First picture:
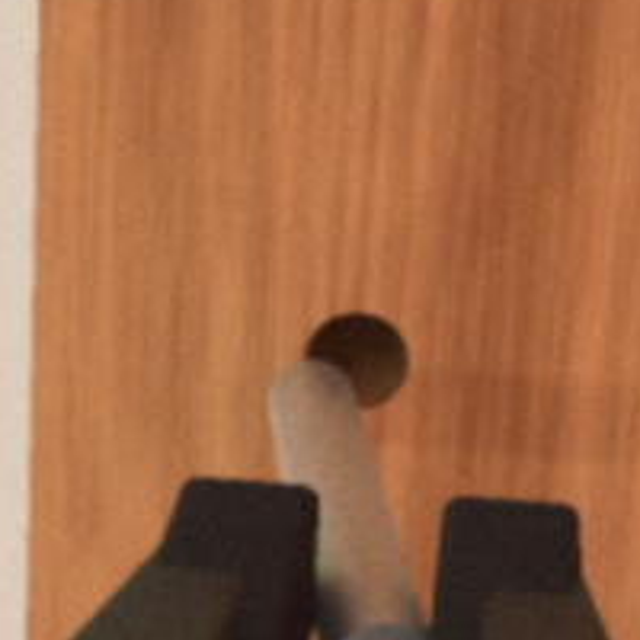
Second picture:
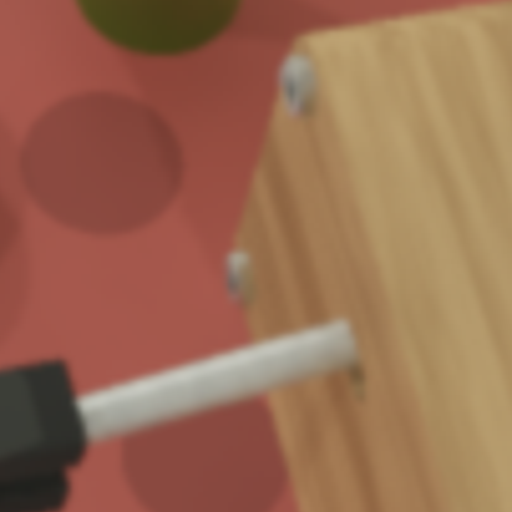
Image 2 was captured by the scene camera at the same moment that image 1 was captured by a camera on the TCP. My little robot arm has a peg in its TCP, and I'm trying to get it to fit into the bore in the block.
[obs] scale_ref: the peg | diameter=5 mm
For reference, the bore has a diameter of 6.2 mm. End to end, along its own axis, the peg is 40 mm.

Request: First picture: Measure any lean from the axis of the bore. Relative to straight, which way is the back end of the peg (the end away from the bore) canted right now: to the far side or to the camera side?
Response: Camera side
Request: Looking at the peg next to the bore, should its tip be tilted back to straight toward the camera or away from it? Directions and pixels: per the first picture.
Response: Its tip should be tilted back toward the camera.
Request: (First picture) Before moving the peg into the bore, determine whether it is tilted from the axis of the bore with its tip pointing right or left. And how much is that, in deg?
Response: 6° left
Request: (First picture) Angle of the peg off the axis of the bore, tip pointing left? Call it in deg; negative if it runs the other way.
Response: +6
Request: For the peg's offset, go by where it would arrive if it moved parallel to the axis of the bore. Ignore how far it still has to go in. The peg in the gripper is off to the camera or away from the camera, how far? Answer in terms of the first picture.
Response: Away from the camera, 2.4 mm.
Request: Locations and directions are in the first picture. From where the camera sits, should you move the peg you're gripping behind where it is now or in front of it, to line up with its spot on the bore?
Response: In front
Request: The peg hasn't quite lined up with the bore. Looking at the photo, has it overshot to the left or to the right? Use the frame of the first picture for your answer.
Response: It has overshot to the left.
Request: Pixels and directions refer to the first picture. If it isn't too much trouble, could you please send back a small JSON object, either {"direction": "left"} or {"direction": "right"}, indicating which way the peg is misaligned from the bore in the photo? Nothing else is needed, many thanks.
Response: {"direction": "left"}
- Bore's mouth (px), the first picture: x=356, y=361
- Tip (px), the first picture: x=310, y=400
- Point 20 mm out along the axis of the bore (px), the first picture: x=350, y=502
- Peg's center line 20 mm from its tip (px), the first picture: x=341, y=519
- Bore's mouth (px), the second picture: x=355, y=373
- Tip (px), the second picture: x=349, y=342
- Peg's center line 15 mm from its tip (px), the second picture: x=210, y=384
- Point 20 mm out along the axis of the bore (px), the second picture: x=168, y=406
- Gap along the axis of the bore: 0.5 mm
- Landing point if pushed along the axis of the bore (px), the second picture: x=353, y=342
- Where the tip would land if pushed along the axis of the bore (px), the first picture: x=311, y=397
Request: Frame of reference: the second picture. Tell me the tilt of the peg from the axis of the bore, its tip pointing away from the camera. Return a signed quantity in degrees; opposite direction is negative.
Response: -4
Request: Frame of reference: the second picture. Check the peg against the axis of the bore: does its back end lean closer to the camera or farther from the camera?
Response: Farther
